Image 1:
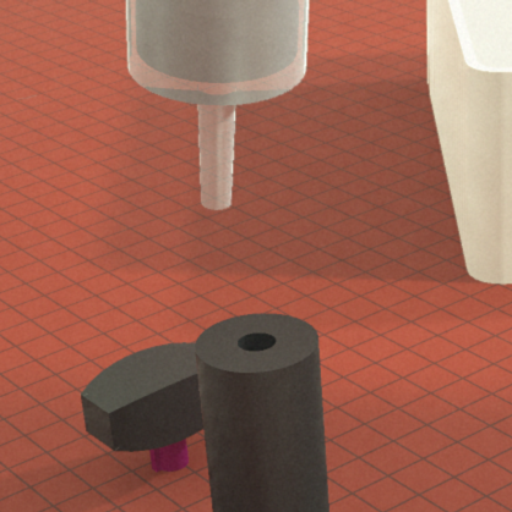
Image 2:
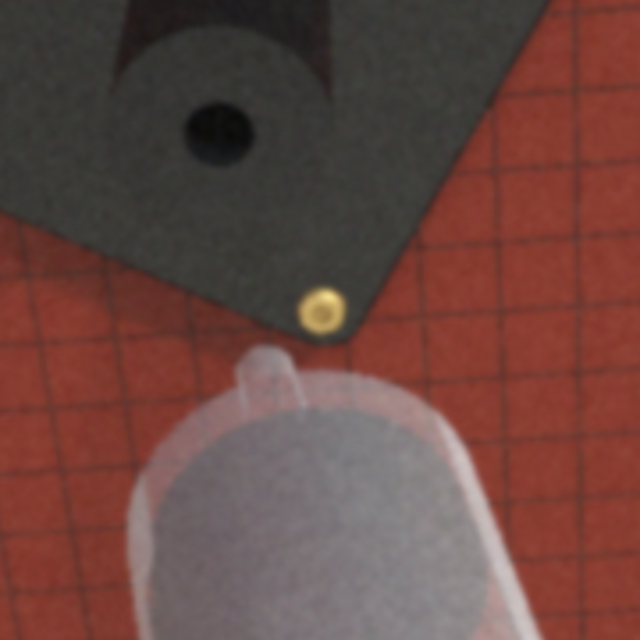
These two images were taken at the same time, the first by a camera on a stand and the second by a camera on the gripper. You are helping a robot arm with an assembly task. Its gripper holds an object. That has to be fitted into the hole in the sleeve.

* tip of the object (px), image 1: [216, 202]
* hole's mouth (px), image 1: [256, 341]
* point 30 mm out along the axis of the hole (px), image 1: [240, 155]
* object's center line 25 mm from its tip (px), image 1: [217, 32]
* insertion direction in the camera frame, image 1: [0.07, 0.85, 0.53]
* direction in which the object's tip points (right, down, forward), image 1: [-0.03, 0.79, 0.62]
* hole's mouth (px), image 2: [219, 134]
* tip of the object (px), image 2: [264, 371]
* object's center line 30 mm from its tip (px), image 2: [326, 609]
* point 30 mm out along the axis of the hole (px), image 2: [205, 316]
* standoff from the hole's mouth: 2.61 cm
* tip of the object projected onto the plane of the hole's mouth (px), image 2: [269, 209]
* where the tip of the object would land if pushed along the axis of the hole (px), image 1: [231, 366]
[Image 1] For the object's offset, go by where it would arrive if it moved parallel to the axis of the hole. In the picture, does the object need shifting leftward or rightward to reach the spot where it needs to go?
It needs shifting rightward.
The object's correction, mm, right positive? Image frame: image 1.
4.0 mm
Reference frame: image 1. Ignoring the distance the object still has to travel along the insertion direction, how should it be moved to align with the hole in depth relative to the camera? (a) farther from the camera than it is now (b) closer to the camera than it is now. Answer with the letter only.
a
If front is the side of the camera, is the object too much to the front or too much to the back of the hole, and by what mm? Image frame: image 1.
Too much to the front, 6.8 mm.
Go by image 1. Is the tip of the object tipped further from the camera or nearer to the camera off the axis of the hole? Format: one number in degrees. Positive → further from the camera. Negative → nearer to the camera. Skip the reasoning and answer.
7
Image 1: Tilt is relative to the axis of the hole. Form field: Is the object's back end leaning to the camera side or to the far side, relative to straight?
The back end leans 7° to the camera side.
